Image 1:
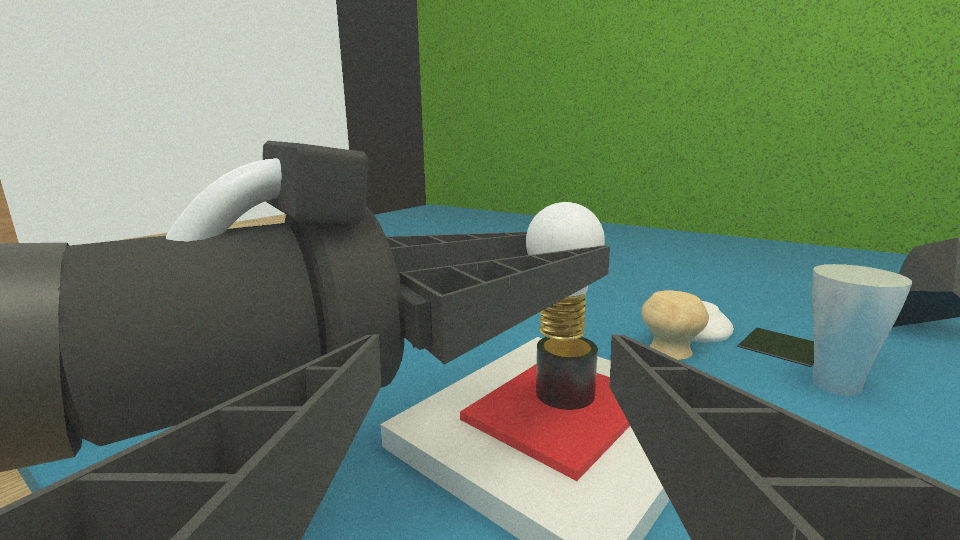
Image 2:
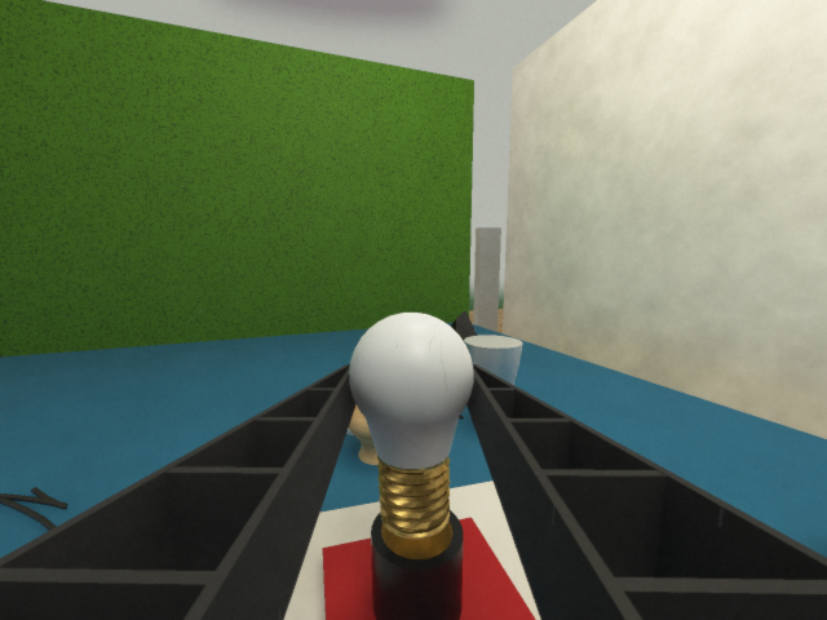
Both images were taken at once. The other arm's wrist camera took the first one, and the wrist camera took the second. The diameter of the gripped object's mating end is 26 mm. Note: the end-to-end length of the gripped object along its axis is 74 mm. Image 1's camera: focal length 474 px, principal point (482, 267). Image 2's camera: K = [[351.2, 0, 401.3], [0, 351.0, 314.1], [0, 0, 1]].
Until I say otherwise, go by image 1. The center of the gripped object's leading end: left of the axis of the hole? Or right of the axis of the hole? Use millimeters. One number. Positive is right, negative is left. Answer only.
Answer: -3.2
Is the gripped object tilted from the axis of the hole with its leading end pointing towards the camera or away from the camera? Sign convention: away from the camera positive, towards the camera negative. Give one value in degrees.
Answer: -2
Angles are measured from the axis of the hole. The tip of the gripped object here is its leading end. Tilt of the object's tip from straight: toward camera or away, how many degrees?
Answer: Toward, 2°
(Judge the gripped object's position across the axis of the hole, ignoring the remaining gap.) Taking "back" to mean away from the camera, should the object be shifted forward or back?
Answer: back
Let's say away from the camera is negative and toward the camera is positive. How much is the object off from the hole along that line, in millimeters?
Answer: +2.0 mm
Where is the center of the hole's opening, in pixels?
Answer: (567, 346)
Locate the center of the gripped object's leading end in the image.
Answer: (561, 332)
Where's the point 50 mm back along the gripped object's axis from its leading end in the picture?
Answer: (564, 247)
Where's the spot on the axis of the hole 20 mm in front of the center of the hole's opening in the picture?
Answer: (568, 314)
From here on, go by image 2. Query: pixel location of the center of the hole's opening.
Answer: (416, 529)
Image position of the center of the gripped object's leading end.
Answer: (415, 514)
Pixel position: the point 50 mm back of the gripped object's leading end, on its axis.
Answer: (411, 383)
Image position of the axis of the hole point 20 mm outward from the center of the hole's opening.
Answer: (416, 481)
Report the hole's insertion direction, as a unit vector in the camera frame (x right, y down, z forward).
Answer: [0.01, 0.99, 0.16]
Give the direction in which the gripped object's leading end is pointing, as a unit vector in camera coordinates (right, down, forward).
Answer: [0.03, 0.99, 0.14]
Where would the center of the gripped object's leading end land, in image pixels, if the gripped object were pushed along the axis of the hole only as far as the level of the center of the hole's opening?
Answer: (415, 537)
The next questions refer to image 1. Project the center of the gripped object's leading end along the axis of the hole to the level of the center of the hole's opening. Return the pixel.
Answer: (561, 347)
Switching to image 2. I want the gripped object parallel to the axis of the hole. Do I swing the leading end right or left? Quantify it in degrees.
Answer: left, 1°
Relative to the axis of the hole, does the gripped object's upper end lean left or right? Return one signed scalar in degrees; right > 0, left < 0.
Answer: -1
